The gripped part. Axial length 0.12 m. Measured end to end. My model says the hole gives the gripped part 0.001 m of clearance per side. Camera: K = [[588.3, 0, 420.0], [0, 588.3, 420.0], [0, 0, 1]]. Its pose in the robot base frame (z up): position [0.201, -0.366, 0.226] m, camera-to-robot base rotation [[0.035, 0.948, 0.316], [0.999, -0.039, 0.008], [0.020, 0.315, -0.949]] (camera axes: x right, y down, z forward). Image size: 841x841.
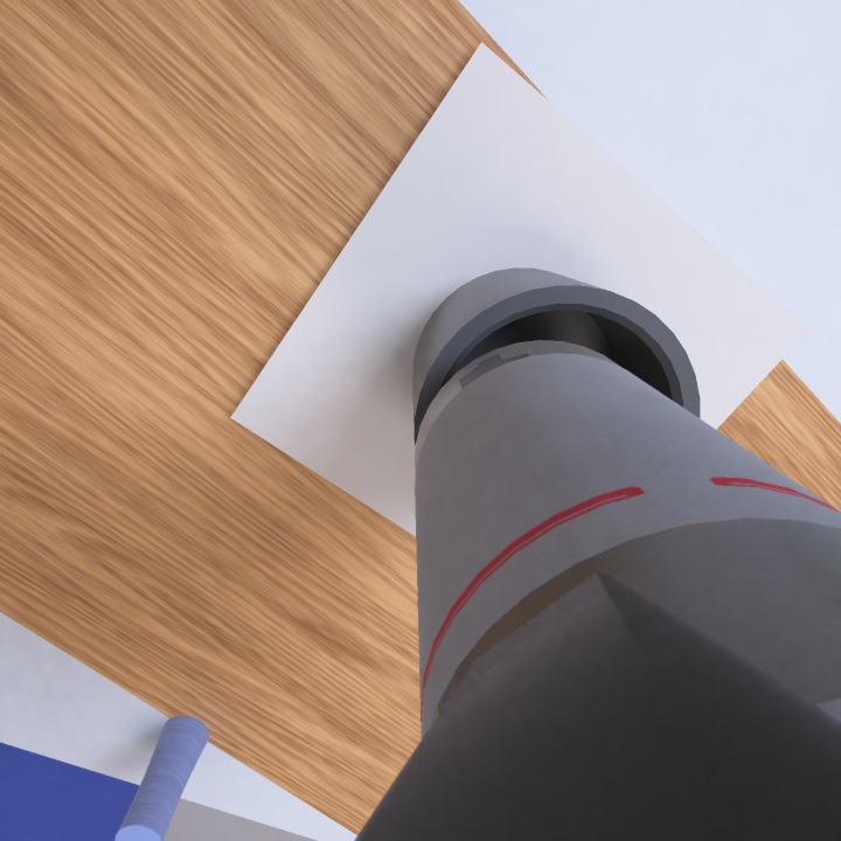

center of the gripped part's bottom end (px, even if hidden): [534, 457]
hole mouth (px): [557, 431]
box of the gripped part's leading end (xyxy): [422, 346, 645, 556]
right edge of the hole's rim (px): [675, 430]
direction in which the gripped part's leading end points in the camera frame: [-0.02, -0.32, 0.95]
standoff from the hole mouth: 7.4 mm
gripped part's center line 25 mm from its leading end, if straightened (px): [556, 498]
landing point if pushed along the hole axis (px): [528, 447]
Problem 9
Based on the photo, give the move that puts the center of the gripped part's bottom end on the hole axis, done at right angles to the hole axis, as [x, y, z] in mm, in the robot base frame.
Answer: [-4.6, 7.8, 0.0]
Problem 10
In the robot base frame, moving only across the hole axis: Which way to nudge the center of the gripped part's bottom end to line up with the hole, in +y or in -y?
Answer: +y
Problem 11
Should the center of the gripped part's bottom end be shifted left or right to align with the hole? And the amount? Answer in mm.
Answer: 7.7 mm right
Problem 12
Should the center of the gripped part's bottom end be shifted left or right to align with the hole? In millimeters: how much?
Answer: 7.7 mm right
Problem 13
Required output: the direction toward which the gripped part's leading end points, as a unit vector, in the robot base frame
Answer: [0.00, 0.00, -1.00]
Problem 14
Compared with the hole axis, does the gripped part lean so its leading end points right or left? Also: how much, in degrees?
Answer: 0°
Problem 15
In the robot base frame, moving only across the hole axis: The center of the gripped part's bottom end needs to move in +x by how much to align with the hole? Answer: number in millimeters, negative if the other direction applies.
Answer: -4.6
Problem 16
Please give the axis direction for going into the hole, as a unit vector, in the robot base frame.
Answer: [0.00, 0.00, -1.00]
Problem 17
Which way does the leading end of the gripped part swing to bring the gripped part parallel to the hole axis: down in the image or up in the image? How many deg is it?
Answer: 0°
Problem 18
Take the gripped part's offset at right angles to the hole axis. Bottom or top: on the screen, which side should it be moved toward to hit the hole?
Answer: top
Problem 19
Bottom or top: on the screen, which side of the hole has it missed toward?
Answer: bottom
